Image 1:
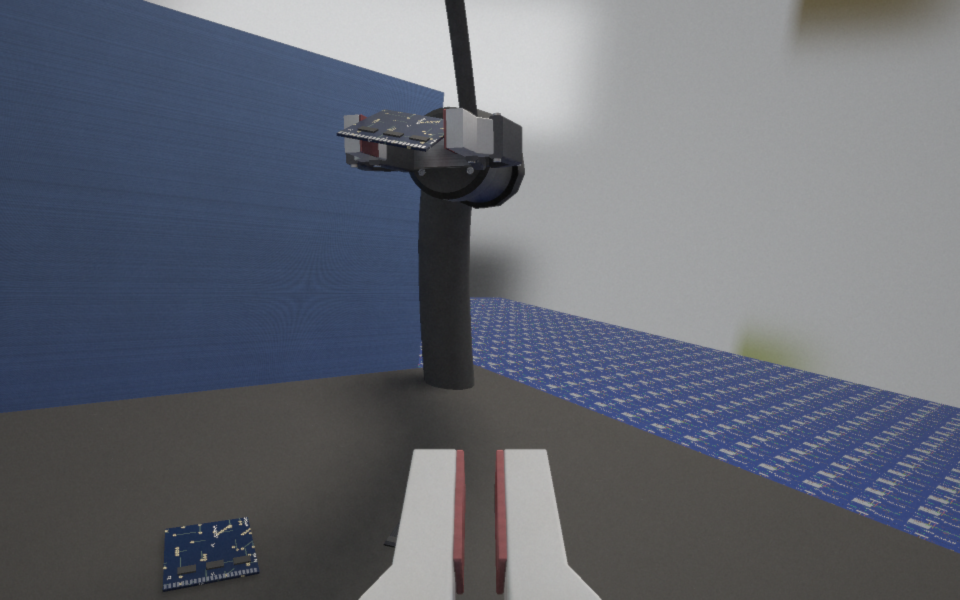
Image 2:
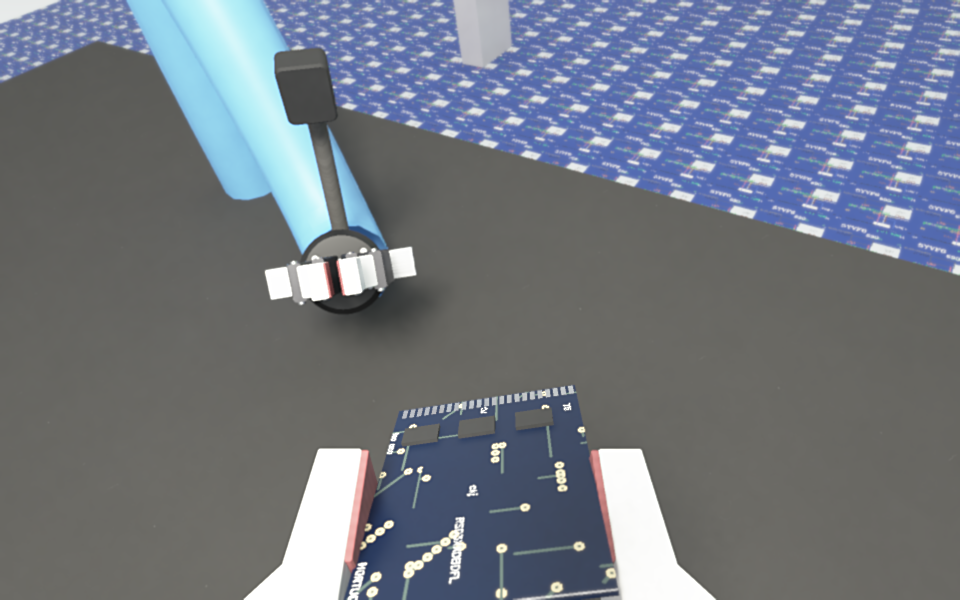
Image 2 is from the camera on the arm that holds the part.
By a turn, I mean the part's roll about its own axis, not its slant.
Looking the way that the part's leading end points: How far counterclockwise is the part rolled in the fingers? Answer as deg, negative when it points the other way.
12
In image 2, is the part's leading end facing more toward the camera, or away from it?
Away
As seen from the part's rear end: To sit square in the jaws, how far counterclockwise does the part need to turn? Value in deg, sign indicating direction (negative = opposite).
-12
